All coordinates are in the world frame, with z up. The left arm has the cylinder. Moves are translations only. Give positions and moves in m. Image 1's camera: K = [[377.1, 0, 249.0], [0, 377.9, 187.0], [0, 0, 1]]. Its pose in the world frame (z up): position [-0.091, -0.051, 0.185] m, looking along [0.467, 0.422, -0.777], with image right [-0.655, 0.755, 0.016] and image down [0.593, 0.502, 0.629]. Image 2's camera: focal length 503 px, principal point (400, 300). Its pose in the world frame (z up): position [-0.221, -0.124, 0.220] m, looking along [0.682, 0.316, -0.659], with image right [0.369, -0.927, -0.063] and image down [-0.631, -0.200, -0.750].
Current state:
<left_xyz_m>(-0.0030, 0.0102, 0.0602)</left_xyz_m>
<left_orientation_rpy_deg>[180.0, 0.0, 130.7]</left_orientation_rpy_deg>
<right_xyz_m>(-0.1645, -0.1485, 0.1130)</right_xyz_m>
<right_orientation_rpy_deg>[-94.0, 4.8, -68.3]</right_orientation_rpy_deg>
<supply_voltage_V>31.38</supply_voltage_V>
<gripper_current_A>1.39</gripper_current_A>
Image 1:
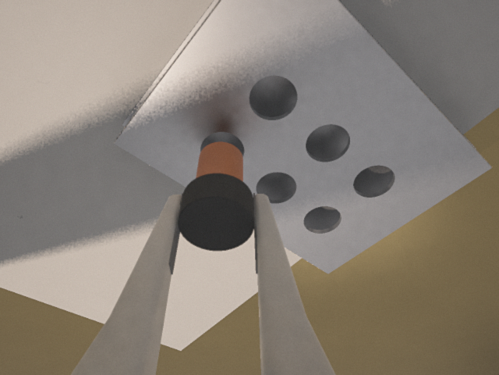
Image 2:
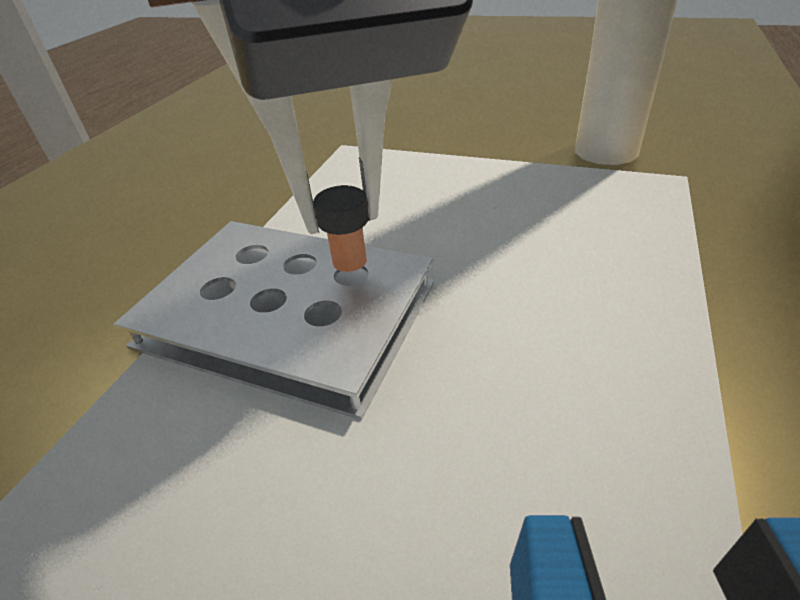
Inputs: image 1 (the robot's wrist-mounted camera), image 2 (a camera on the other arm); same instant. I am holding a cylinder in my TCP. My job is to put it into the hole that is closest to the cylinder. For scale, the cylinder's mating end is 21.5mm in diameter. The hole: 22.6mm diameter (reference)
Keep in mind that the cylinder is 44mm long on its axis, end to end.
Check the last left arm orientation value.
[180.0, 0.0, 130.7]
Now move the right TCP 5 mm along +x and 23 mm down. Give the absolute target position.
(-0.1595, -0.1485, 0.0900)
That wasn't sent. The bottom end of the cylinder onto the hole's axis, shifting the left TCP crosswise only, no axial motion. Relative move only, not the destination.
(0.0022, 0.0019, 0.0000)
